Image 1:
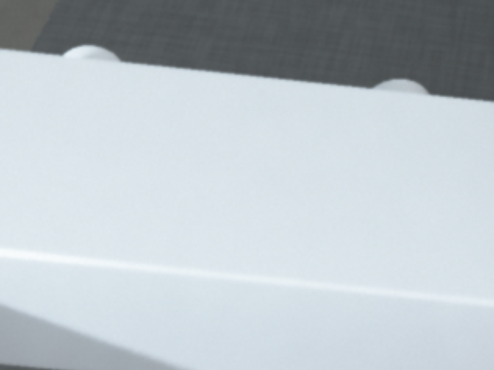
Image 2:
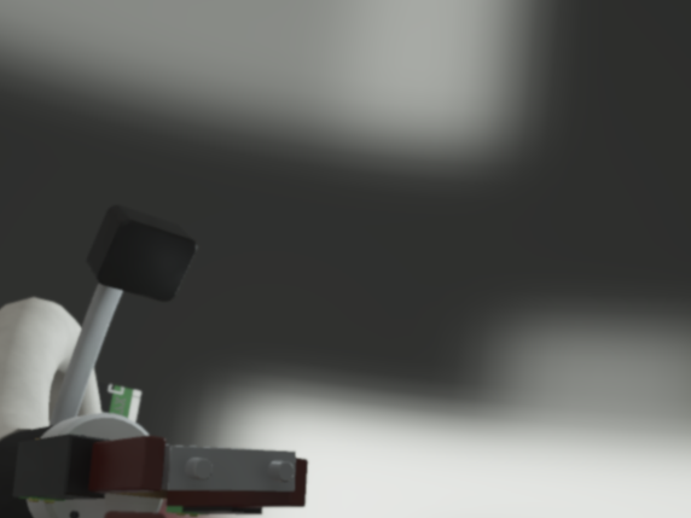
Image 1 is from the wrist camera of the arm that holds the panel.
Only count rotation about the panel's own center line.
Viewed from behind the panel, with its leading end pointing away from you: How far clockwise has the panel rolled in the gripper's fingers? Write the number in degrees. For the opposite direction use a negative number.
5
